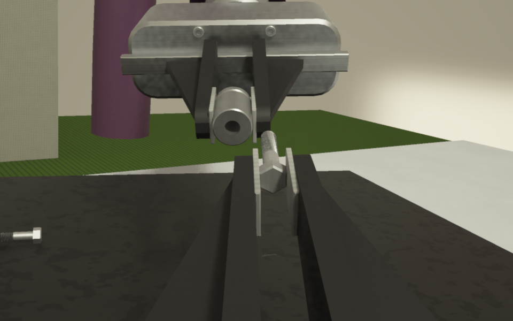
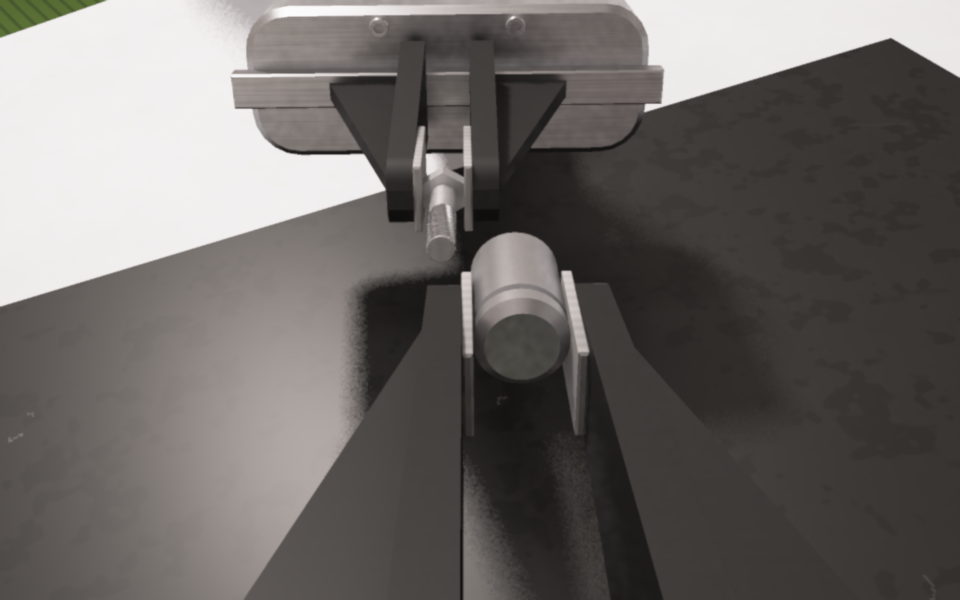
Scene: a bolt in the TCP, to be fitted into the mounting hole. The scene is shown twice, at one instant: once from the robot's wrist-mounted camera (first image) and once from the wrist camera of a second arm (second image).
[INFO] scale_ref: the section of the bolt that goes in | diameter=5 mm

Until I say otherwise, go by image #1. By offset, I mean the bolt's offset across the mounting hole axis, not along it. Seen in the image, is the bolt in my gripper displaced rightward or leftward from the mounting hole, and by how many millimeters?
Rightward, 11.7 mm
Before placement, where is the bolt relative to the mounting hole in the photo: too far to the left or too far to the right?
It's too far to the right.
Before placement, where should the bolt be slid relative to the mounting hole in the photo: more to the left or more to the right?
It should be slid more to the left.
